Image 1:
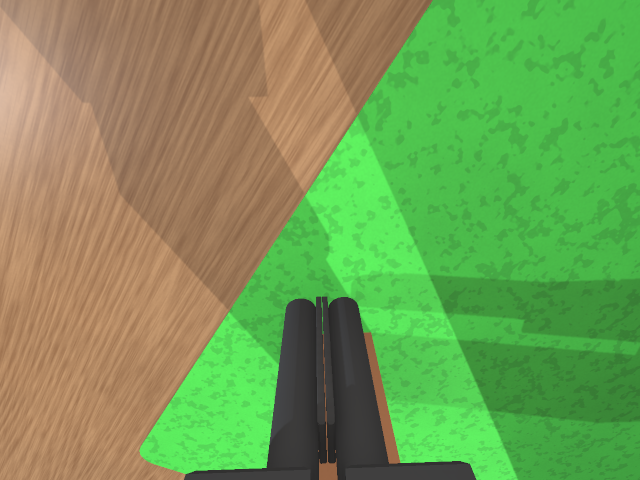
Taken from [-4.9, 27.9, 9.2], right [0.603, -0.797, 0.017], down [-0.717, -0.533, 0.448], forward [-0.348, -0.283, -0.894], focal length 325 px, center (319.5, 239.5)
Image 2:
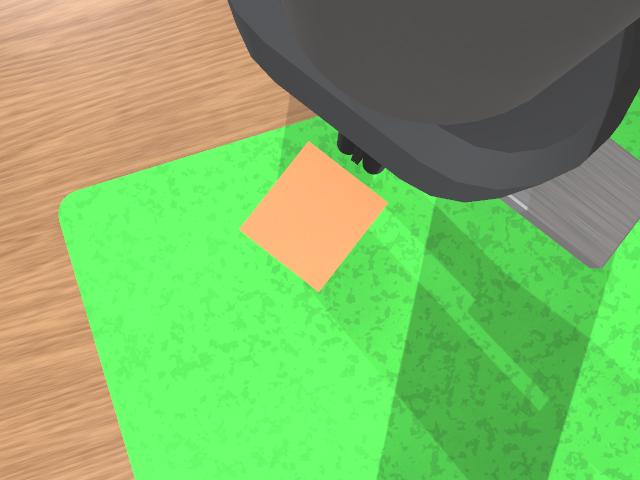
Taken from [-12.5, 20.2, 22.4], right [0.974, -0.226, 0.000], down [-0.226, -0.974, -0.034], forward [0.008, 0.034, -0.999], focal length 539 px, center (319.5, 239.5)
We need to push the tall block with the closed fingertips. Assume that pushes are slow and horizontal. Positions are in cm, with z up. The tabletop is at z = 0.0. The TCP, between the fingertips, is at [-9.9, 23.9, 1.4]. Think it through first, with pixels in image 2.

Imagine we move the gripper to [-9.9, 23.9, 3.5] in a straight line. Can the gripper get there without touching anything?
Path of the gripper's tip: [364, 149] to [369, 137]
Height above the table: 1.4 cm to 3.5 cm
Nothing is in the way.
Answer: Yes.
